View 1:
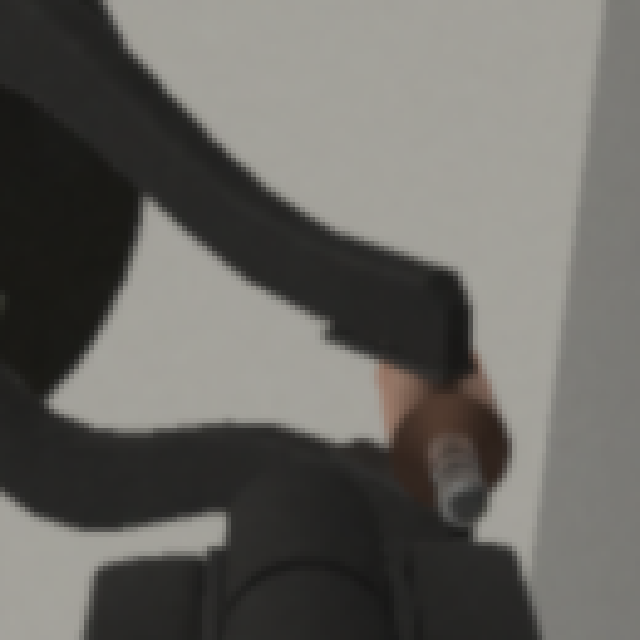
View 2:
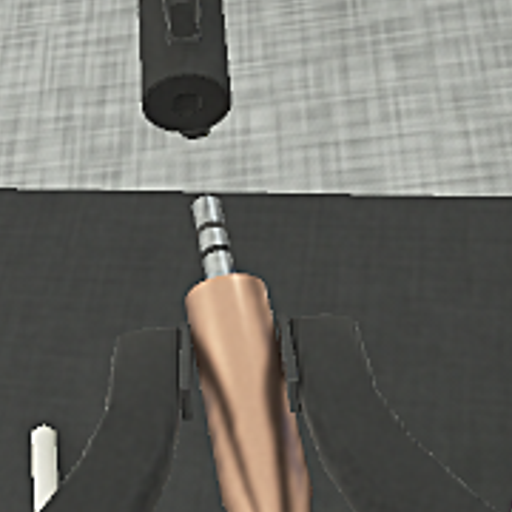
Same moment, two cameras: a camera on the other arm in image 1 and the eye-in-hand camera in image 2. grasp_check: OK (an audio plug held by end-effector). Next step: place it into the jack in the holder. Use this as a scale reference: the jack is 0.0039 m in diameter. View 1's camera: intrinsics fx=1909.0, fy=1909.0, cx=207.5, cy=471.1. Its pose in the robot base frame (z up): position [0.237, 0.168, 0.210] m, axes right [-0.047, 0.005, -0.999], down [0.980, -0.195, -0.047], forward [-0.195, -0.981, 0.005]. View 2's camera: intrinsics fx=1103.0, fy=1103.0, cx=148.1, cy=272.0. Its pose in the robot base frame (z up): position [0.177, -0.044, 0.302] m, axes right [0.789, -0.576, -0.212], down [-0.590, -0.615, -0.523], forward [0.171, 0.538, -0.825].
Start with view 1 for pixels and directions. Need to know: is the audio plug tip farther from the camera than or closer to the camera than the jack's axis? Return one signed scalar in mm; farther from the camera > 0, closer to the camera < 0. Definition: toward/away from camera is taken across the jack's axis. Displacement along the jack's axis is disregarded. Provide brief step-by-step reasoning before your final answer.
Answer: View 1: tip at [465, 505], jack at [302, 533]
View 2: tip at [205, 201], jack at [186, 104]
Let g be the gap along the axis, d the offset away from view 1's camera, and s the offset to the right in view 1
s ≈ 11.7 mm
In view 1 it looks 1.4 mm out along the axis: 0.42 g - 0.9 d + 0.09 s = 1.4
In view 2 it looks 12.2 mm out along the axis: 0.75 g + 0.05 d + 0.66 s = 12.2
Solving: g = 5.8 mm, d = 2.3 mm
Final answer: 2.3
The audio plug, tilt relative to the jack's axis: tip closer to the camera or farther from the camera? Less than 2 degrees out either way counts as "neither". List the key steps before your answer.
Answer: Tip at [465, 505]
30 mm back along its center line: [436, 400]
If it were straight, that would be at [430, 364]
The difference has a component of 36.2 px farther from the camera
At about 10.73 px/mm, that's 36.2 / 10.73 = 3.4 mm
Its tail end leans asin(3.4 / 30) = 7° that way, so its tip points closer to the camera
Final answer: Closer
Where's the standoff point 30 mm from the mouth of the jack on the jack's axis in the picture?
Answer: [294, 382]
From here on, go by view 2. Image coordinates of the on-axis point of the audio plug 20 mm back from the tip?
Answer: [234, 340]
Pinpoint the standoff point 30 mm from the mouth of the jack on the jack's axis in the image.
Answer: [200, 323]
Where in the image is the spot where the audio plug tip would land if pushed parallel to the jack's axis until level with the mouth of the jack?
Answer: [202, 165]
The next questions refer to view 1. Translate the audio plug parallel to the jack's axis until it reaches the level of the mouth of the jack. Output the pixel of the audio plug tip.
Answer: [474, 539]
